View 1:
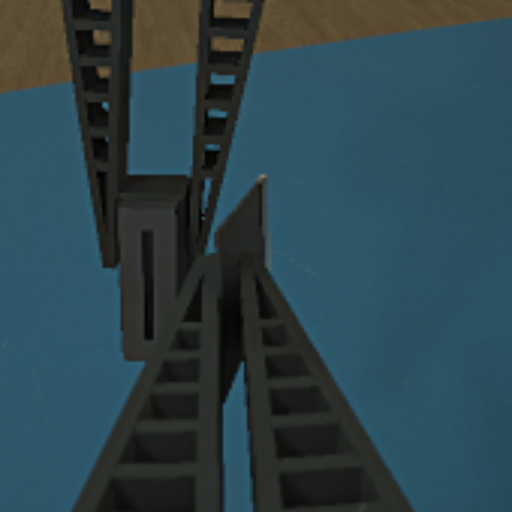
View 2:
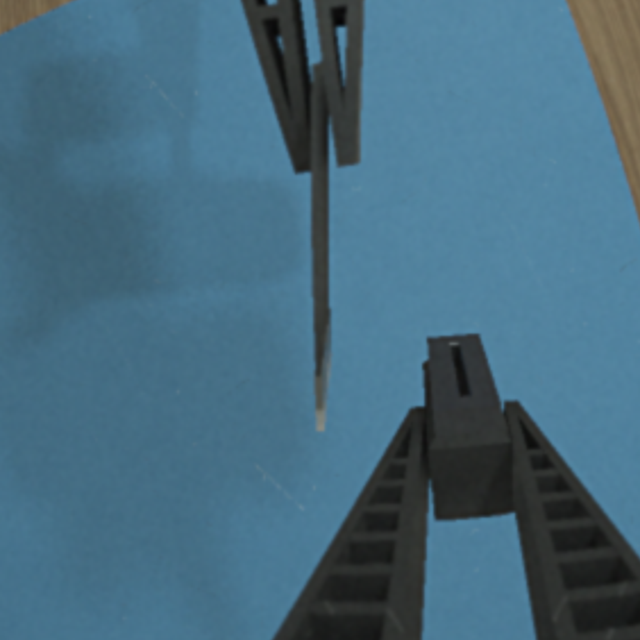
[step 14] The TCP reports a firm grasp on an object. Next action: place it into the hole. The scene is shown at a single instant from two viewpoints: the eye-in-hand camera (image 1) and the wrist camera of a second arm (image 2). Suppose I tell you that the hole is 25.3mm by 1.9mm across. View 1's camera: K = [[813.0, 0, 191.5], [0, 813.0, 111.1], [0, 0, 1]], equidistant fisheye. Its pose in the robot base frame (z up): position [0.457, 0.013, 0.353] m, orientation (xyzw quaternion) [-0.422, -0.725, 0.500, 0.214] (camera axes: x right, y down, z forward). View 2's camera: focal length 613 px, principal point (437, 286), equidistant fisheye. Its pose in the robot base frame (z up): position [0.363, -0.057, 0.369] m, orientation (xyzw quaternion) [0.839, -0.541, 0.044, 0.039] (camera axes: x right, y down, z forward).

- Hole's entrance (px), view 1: (148, 288)
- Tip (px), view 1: (265, 235)
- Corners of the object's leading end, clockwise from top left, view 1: (261, 174), (267, 174), (270, 294), (264, 294)
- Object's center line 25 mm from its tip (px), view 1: (249, 266)
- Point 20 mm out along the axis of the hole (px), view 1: (134, 328)
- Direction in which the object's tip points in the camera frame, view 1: [0.20, -0.06, 0.98]
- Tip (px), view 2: (325, 389)
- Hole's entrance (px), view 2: (459, 366)
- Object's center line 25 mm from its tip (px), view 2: (321, 253)
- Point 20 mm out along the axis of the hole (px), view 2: (452, 268)
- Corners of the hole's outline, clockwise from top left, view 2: (450, 343), (458, 343), (470, 395), (459, 396)
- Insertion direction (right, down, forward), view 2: [0.07, 0.96, 0.28]
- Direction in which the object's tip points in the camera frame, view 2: [-0.05, 0.93, 0.38]
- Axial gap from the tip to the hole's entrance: 4 mm
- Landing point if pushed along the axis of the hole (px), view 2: (328, 408)
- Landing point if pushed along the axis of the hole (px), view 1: (265, 229)

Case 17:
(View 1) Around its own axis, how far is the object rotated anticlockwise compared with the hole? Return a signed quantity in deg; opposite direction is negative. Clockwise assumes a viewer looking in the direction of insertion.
3.0

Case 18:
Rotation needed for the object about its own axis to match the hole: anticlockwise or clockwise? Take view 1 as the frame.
Clockwise

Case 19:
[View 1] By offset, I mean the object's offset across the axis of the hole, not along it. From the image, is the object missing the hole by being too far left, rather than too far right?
No

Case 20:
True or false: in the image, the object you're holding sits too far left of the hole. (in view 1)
False

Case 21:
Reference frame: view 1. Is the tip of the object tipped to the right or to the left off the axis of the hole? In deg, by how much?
7.8 degrees right

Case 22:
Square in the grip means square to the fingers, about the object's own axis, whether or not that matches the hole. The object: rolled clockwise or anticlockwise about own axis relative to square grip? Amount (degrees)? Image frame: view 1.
0.8 degrees clockwise

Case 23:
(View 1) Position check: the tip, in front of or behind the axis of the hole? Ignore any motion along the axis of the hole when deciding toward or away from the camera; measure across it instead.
In front

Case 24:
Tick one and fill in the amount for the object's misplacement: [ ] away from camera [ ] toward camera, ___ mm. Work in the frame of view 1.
Toward camera, 18 mm

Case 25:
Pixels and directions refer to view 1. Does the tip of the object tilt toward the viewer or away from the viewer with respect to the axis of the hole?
Away

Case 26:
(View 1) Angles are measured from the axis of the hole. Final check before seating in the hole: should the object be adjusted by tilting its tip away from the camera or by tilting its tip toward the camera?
It should be adjusted by tilting its tip 4.8° toward the camera.

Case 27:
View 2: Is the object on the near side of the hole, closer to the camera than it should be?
Yes

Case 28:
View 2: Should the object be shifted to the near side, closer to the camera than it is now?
No
